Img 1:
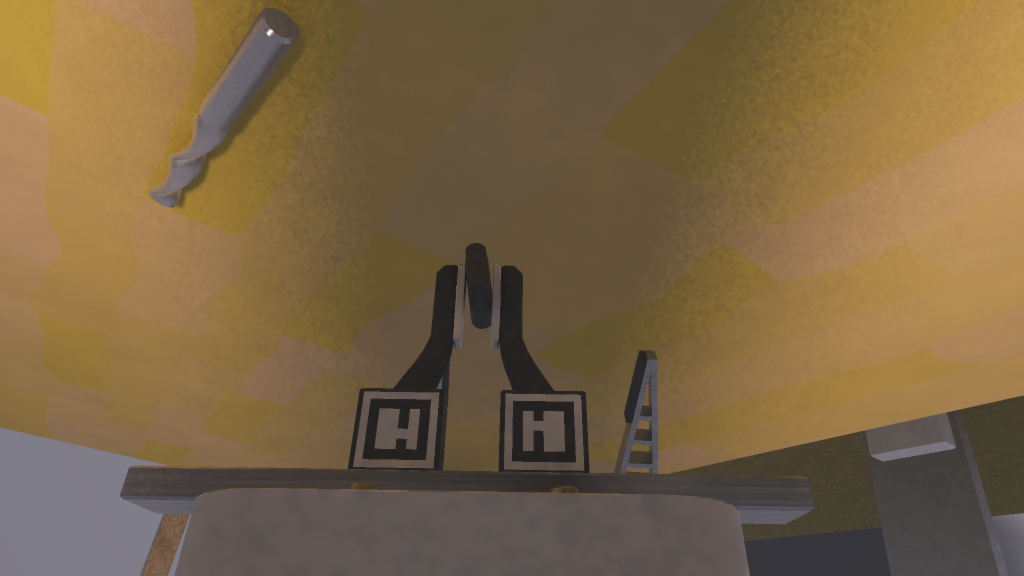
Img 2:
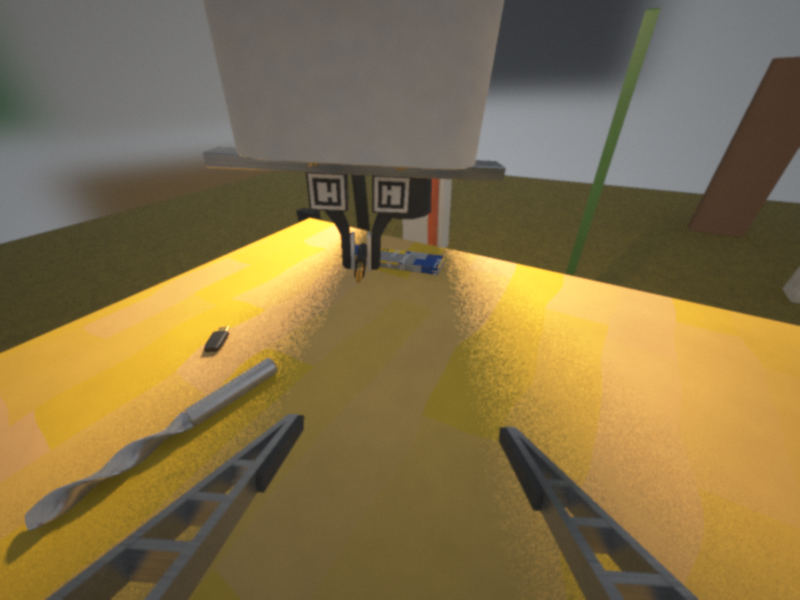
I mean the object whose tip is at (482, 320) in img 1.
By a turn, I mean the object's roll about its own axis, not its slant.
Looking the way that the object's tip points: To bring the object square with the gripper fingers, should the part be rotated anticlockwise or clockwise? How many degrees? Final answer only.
8° clockwise

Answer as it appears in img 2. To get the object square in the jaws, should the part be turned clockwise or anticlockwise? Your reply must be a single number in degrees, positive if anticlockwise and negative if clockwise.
+8

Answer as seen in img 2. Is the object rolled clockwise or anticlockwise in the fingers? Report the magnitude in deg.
8° clockwise
